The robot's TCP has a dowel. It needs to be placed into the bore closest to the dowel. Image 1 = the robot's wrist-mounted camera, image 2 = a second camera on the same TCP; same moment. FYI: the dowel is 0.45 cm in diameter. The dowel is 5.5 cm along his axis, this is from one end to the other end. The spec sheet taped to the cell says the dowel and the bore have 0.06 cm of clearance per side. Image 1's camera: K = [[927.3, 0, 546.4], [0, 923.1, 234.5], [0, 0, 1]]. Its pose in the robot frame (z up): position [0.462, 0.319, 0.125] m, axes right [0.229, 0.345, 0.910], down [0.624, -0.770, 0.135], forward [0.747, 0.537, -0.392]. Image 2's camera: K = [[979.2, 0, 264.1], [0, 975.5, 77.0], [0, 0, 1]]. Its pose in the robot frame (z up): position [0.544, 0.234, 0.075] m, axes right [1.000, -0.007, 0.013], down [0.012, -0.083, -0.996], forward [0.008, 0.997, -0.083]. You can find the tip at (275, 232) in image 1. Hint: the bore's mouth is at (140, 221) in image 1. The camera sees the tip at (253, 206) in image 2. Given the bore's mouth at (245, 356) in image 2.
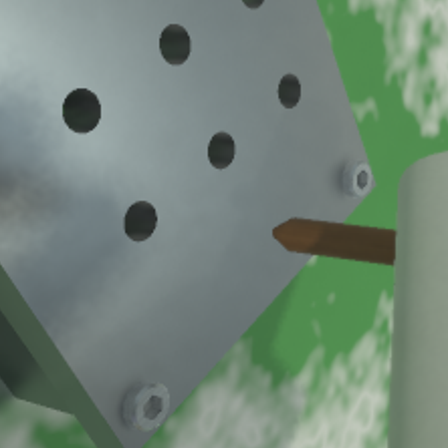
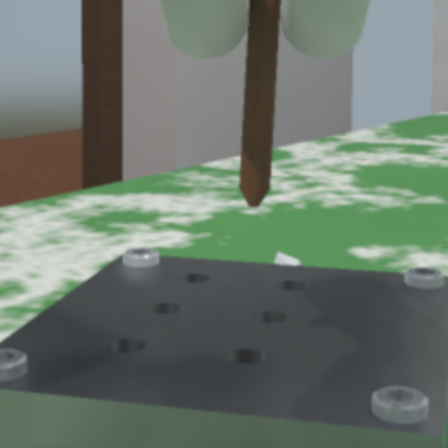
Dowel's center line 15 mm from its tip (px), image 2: (259, 102)
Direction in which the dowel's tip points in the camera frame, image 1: [-0.94, -0.11, 0.32]
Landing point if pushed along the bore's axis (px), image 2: (251, 350)
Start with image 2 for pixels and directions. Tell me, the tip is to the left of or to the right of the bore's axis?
Right
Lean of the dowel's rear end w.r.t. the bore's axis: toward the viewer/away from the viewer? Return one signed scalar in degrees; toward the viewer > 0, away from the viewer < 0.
-4
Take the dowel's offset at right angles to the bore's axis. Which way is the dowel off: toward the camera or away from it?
Away from the camera, 2.5 mm.
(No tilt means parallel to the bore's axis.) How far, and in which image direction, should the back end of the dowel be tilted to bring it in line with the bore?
2° to the left
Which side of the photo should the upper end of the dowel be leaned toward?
The left.
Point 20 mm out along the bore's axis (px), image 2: (246, 218)
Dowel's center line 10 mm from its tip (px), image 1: (341, 241)
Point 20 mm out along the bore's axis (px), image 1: (255, 241)
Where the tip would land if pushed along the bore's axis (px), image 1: (154, 212)
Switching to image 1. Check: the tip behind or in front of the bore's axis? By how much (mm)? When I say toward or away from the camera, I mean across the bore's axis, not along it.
2.1 mm behind
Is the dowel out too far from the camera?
Yes
